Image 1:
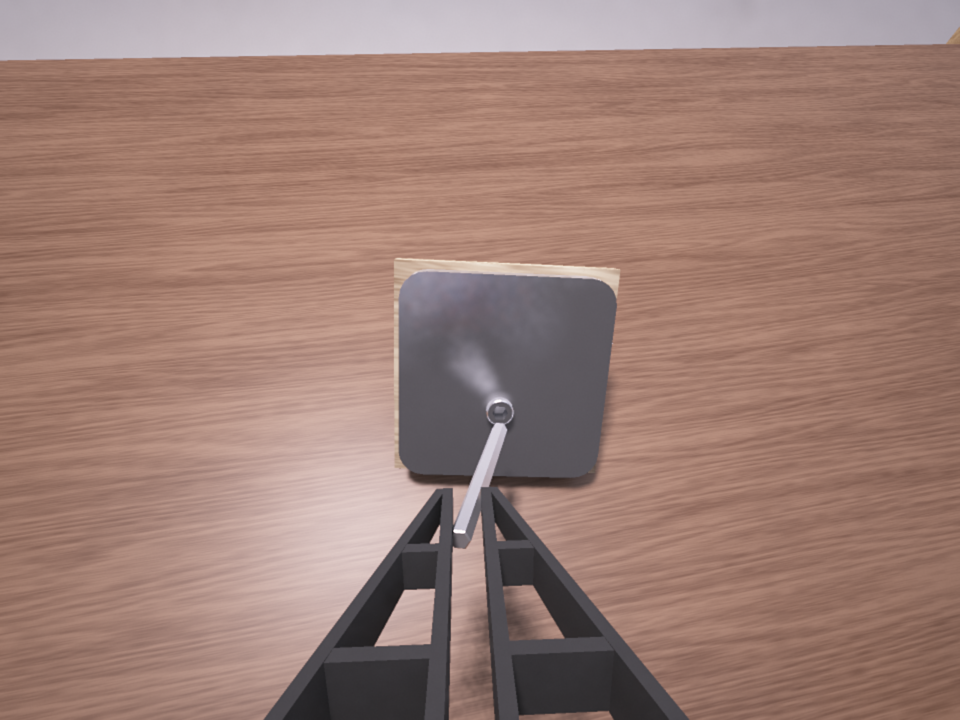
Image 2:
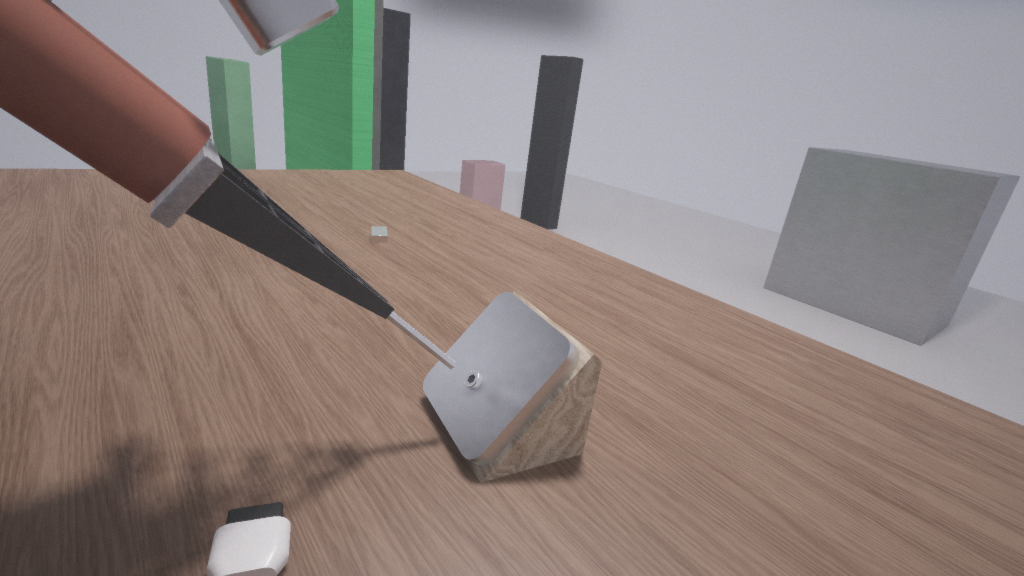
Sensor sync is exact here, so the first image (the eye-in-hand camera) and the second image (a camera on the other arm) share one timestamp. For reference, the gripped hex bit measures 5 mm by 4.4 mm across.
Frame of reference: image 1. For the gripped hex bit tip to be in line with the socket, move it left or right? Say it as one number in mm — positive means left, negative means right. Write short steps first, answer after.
Leading end at [499, 428], socket at [500, 413]
Gap along the axis ≈ 13.9 mm
Pushed straight in, it lands at [496, 413]
Its miss has a component of 3.3 px left
Scale that way ≈ 2.74 px/mm
Offset = 3.3 / 2.74 = 1.2 mm
So: -1.2
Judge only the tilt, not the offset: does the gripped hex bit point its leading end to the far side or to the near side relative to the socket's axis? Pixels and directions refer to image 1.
Far side
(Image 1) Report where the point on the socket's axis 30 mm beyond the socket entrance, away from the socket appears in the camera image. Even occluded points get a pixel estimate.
[508, 450]
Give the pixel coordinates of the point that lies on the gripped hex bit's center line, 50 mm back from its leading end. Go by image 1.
[470, 510]
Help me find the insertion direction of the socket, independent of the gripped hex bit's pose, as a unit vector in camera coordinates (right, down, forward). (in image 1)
[-0.04, -0.27, 0.96]
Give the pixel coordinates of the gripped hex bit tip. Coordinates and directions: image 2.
[453, 365]
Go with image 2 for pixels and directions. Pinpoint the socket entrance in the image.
[471, 378]
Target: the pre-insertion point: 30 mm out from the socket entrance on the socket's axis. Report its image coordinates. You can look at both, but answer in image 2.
[433, 352]
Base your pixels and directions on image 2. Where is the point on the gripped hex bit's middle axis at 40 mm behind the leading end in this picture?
[395, 319]
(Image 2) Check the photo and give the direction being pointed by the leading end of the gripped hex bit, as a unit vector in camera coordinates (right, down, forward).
[0.66, 0.63, 0.41]
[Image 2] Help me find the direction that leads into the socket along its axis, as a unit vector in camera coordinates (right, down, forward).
[0.58, 0.55, 0.60]
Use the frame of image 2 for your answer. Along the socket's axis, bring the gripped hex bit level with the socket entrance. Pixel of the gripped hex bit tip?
[470, 377]
